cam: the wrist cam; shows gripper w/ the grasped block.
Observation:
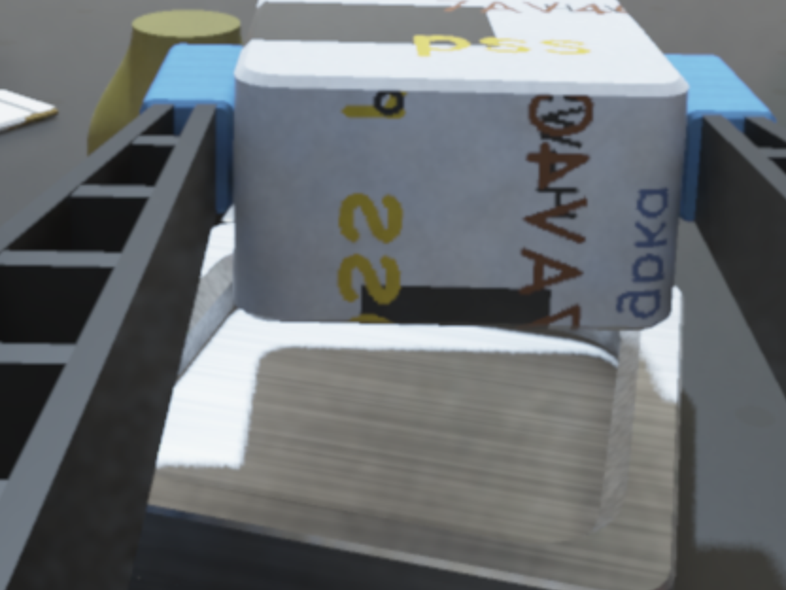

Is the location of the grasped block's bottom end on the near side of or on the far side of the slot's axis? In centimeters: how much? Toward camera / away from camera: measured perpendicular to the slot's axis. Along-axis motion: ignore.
0.43 cm to the far side
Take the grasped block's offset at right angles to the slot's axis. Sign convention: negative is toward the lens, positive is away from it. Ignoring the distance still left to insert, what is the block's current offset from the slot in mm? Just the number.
4.3
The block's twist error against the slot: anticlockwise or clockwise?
The twist error is anticlockwise.
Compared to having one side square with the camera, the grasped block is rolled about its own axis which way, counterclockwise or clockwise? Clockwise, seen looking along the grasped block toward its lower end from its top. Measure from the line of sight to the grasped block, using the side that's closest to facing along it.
counterclockwise
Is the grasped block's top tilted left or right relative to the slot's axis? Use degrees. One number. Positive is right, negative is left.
0
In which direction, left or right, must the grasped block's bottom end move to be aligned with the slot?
left
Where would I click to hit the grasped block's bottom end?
[441, 238]
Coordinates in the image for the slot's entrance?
[386, 361]
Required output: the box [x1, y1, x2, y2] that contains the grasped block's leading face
[238, 168, 668, 332]
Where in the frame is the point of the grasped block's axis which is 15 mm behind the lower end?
[447, 90]
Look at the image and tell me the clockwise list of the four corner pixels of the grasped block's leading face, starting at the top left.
[269, 168], [592, 176], [668, 332], [238, 321]
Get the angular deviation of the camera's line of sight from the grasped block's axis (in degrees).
67
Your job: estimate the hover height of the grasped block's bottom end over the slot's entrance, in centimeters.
1.08
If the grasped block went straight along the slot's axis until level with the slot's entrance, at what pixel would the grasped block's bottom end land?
[436, 341]
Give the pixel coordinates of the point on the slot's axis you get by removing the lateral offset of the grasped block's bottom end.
[389, 255]
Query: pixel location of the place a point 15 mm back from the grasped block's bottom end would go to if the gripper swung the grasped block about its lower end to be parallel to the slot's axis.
[447, 90]
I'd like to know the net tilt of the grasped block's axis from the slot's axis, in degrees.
0
